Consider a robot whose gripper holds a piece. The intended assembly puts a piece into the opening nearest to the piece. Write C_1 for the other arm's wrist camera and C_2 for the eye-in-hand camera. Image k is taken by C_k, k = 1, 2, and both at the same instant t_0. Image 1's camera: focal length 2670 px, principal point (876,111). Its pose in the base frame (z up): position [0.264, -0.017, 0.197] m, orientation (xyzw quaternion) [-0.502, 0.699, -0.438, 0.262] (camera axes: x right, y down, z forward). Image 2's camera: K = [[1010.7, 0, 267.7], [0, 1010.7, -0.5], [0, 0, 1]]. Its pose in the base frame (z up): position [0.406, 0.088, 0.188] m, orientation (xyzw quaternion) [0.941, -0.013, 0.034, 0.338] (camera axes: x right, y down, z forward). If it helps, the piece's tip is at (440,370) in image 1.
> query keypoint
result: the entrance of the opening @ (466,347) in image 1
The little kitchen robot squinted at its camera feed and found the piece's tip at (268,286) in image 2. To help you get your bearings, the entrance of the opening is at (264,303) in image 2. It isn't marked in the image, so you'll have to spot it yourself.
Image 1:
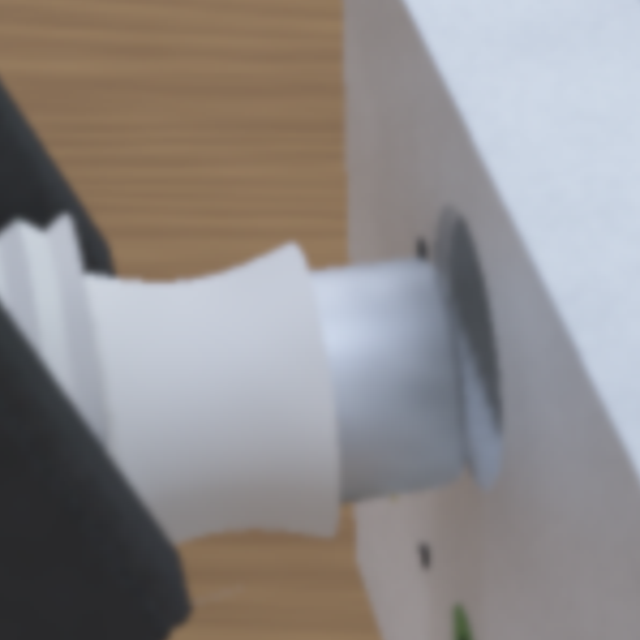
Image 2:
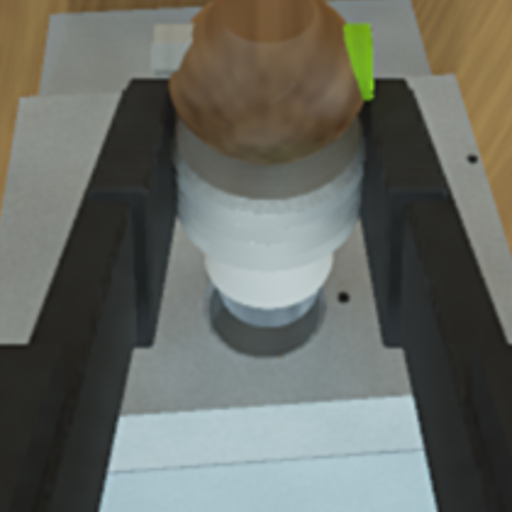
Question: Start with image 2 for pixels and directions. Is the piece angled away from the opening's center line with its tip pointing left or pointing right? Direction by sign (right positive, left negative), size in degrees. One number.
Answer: 0.0
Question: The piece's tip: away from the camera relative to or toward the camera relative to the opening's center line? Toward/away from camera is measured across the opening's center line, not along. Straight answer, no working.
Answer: away
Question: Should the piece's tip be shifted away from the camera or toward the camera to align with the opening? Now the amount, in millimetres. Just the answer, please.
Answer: 2.2 mm toward
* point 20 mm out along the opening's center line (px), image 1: (164,391)
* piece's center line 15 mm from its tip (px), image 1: (217,403)
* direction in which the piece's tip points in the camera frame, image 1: [0.93, -0.11, 0.35]
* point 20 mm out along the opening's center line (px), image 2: (264,224)
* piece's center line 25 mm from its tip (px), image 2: (268,184)
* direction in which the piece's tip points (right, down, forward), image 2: [0.00, 0.77, 0.64]
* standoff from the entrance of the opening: 1.6 mm
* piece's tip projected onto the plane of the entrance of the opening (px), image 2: (268,291)
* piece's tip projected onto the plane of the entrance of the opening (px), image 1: (463,367)
